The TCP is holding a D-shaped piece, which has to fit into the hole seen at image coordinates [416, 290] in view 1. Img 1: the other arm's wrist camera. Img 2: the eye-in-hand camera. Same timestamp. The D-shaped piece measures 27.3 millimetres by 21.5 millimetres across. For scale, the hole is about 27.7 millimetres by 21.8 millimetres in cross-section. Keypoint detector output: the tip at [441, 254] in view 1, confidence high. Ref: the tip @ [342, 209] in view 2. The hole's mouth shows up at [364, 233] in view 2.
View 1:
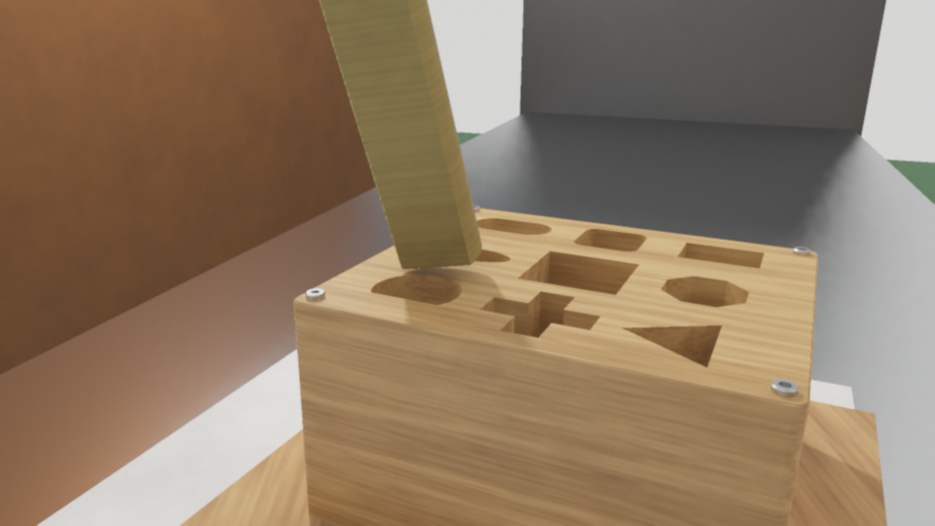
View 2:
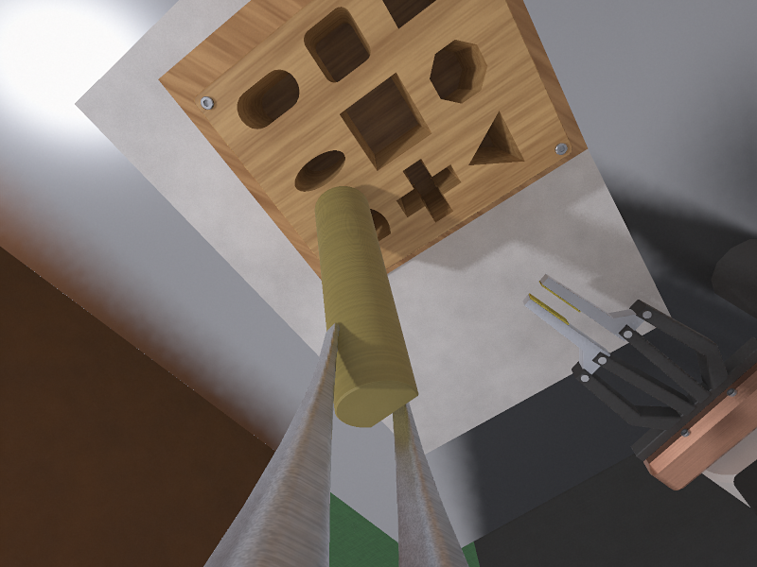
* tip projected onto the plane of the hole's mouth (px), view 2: [342, 206]
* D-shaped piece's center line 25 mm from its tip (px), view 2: [347, 239]
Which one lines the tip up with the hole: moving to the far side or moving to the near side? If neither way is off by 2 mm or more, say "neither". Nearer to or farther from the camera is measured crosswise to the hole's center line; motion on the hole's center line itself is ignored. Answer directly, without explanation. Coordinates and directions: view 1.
near side
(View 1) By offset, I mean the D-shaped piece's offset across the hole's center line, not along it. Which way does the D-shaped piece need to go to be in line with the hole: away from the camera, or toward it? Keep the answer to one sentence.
It needs to go toward the camera.
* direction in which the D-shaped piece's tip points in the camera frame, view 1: [0.19, 0.80, 0.57]
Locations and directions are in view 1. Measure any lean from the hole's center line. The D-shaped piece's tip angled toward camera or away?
away
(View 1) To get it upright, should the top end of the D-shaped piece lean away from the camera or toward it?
away
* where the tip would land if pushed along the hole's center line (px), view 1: [441, 271]
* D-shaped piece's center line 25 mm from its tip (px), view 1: [423, 187]
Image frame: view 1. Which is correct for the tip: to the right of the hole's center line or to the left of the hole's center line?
right
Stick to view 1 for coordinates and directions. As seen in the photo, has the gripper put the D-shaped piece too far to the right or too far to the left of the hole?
It has put it too far to the right.
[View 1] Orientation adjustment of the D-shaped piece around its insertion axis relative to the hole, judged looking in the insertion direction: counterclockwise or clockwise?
clockwise
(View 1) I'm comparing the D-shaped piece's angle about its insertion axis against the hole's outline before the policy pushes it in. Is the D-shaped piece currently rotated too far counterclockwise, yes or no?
Yes.
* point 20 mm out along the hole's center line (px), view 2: [364, 246]
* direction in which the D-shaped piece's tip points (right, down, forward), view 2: [-0.16, -0.68, 0.71]
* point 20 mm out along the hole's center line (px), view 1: [415, 227]
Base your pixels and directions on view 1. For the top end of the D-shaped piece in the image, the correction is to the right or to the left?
right
